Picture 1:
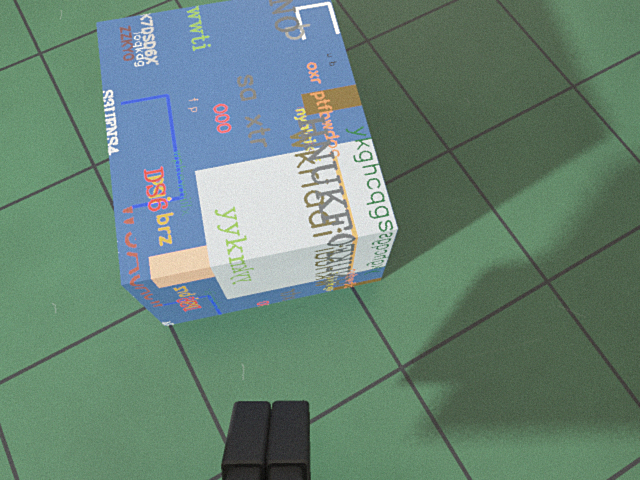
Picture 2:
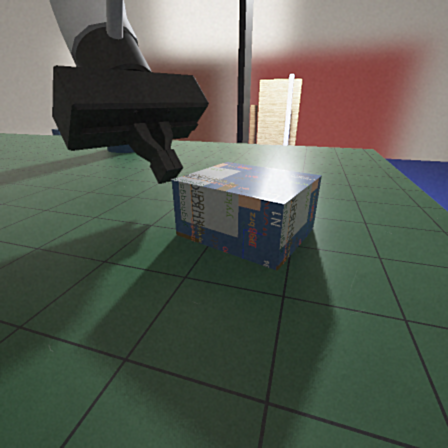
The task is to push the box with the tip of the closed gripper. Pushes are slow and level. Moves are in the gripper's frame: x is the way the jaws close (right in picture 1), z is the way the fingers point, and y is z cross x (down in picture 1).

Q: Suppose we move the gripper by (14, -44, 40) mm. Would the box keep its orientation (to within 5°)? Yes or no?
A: No

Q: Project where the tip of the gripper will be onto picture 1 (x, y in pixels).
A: (324, 225)

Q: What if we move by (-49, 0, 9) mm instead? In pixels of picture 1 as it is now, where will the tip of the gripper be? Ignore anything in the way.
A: (91, 420)

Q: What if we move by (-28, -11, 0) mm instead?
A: (159, 407)

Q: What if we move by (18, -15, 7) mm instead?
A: (343, 375)

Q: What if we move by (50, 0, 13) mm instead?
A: (455, 405)

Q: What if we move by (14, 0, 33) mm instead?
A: (325, 367)
